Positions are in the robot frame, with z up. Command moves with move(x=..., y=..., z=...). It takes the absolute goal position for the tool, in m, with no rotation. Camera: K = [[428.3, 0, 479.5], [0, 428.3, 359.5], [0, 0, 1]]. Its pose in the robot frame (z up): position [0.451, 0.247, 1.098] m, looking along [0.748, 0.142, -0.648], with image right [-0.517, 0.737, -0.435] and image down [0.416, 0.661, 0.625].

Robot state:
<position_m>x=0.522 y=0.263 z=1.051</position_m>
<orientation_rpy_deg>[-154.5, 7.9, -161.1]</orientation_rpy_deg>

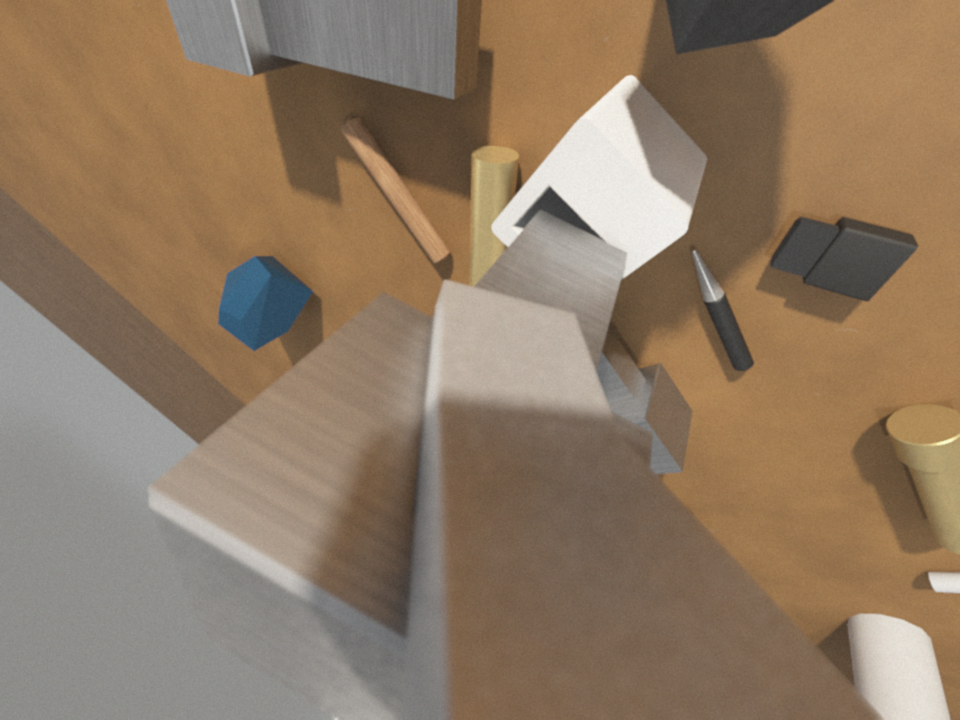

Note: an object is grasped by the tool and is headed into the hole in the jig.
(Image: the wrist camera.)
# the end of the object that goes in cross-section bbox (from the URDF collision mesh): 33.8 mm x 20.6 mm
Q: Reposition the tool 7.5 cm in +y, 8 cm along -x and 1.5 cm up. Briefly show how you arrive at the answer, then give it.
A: Now at x=0.522 y=0.263 z=1.051
Move by x=-0.080 y=0.075 z=0.015
x: 0.522 - 0.080 = 0.442
y: 0.263 + 0.075 = 0.338
z: 1.051 + 0.015 = 1.066
=> move(x=0.442, y=0.338, z=1.066)

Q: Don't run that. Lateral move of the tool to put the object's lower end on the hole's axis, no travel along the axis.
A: move(x=0.522, y=0.258, z=1.051)
